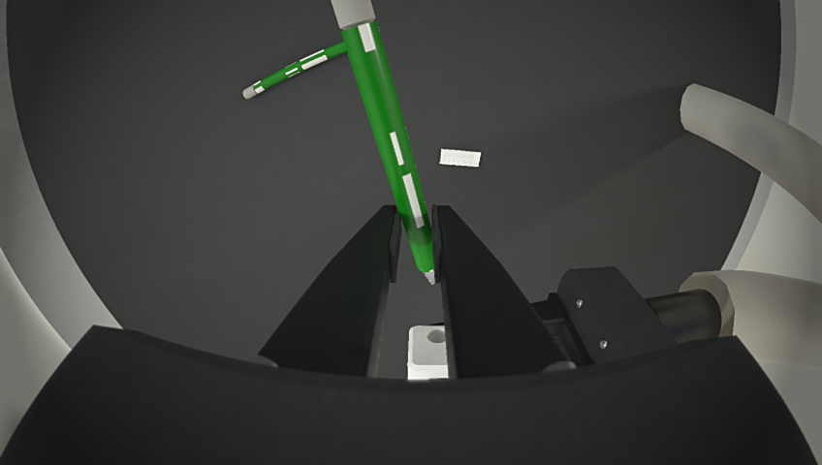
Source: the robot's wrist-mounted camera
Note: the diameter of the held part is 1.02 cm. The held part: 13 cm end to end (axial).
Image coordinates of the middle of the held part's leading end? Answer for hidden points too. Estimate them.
(434, 287)
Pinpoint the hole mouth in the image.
(437, 335)
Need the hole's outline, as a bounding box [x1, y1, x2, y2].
[426, 327, 448, 343]
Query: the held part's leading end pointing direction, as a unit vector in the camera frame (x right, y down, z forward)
[0.22, 0.72, 0.66]
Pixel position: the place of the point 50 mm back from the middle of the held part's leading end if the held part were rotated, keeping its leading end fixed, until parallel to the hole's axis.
(439, 190)
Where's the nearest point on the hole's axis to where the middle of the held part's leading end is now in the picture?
(440, 297)
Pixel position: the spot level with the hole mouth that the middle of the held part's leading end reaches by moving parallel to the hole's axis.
(432, 324)
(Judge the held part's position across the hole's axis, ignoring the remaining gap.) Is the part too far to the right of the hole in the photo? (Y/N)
N
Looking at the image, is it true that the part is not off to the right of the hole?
Yes
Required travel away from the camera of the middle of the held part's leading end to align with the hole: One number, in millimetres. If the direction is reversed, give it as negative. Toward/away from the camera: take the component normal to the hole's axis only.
-8
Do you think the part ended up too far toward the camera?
No
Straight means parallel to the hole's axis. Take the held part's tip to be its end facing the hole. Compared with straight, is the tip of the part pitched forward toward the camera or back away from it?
The tip is pitched back away from the camera.
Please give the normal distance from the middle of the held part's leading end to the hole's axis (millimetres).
8 mm
